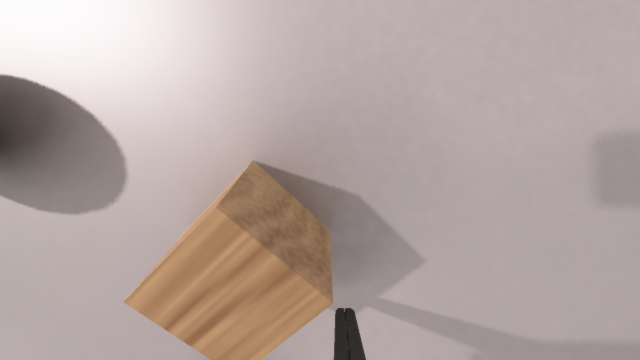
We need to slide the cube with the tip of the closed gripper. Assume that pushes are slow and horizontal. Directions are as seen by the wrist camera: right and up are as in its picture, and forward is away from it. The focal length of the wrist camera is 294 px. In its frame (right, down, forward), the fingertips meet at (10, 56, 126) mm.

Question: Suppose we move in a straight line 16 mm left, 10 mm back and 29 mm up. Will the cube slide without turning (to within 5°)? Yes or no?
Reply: No

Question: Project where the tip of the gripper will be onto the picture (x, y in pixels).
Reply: (305, 249)

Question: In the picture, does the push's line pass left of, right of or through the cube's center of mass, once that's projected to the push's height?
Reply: Right of it
